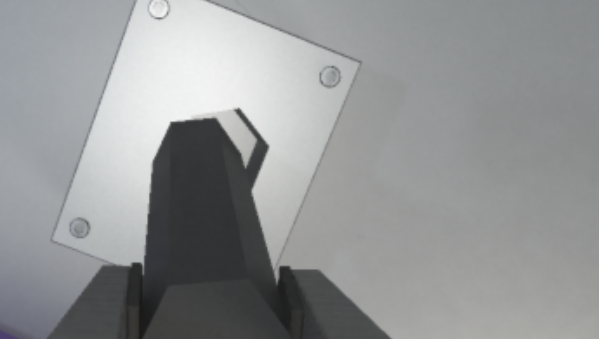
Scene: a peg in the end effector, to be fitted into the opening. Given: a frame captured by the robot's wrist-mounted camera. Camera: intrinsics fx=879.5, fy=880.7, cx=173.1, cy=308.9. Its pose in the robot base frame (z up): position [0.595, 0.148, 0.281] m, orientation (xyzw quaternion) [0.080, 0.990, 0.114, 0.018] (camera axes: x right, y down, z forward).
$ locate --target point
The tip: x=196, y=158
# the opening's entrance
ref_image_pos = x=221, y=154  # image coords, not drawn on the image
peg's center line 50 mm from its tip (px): x=203, y=234
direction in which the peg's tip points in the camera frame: [0.00, -0.41, 0.91]
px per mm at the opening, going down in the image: 4.6
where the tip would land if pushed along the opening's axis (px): x=196, y=157
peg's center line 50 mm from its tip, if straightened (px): x=199, y=176
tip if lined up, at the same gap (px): x=222, y=155
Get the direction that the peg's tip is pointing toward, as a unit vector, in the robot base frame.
[-0.01, -0.20, -0.98]
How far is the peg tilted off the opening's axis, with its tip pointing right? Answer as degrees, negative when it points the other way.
-1
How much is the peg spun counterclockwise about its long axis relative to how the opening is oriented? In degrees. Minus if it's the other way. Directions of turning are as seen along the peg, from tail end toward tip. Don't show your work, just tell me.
-4
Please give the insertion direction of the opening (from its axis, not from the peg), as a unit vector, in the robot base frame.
[0.00, 0.00, -1.00]
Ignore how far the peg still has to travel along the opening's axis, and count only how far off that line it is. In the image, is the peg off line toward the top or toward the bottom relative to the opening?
Toward the bottom
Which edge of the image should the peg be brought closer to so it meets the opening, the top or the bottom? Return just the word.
top
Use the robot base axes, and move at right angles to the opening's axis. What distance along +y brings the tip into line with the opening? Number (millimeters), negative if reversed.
0.2
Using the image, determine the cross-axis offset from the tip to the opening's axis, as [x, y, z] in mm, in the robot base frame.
[-5.6, 0.2, 0.0]
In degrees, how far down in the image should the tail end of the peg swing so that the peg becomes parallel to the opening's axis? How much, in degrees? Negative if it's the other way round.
-11
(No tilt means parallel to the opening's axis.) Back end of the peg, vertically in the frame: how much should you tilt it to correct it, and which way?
11°, up
